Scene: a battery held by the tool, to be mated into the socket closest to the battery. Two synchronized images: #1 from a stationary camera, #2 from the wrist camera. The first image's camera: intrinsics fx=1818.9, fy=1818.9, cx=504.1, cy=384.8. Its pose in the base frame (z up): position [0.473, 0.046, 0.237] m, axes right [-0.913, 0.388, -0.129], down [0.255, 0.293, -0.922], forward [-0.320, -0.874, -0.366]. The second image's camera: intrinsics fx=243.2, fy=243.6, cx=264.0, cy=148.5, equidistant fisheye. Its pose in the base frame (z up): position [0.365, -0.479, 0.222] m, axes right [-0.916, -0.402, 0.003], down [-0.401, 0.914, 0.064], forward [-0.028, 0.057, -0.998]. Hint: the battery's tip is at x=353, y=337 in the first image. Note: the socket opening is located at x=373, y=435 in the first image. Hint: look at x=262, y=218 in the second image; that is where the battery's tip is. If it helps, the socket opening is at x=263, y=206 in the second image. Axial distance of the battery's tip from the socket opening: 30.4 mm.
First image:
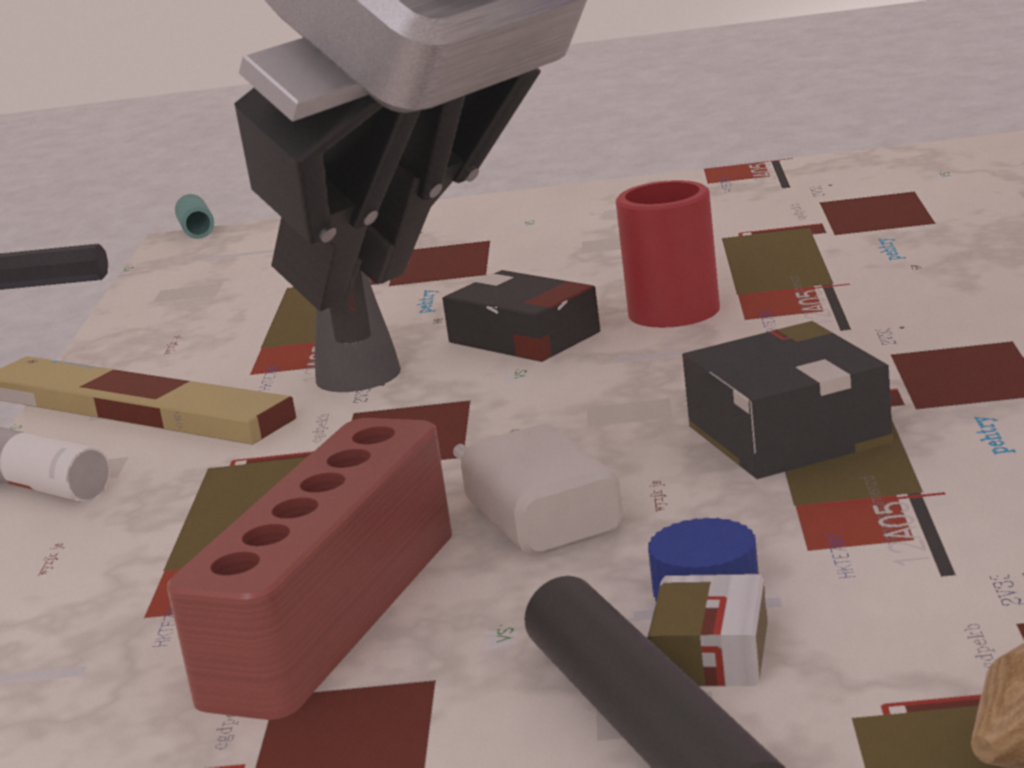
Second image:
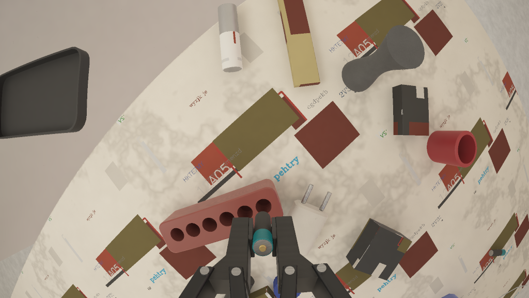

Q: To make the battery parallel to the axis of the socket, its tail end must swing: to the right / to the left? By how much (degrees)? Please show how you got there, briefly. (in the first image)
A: Tip at x=353, y=337
10 mm back along its center line: x=347, y=304
If it were straight, that would be at x=347, y=304
The difference has a component of 0.1 px to the right
At about 3.55 px/mm, that's 0.1 / 3.55 = 0.0 mm
Its tail end leans asin(0.0 / 10) = 0° that way
Final answer: 0°
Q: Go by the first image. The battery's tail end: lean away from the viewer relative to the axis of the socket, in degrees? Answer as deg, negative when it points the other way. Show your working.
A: If it were straight, the battery would be seen about 71° from end-on
It's seen about 71° from end-on
Its tail end leans 71 - 71 = 0°
Final answer: 0
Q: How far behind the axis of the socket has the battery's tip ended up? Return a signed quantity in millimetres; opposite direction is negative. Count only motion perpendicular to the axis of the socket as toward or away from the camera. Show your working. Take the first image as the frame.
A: The first image: tip at x=353, y=337, socket at x=373, y=435
The second image: tip at x=262, y=218, socket at x=263, y=206
Let g be the gap along the axis, d the offset away from the first image's camera, and s the offset to the right in the first image
s ≈ -1.0 mm
In the first image it looks 28.3 mm out along the axis: 0.92 g + 0.38 d = 28.3
In the second image it looks 8.1 mm out along the axis: 0.3 g - 0.74 d + 0.6 s = 8.1
Solving: g = 30.5 mm, d = 0.6 mm
Final answer: +0.6
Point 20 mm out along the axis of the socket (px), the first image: x=362, y=371
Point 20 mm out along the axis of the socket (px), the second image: x=263, y=214
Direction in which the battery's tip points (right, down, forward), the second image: [-0.01, -0.06, 1.00]
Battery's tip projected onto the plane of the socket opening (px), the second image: x=262, y=205
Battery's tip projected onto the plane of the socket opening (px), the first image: x=369, y=435
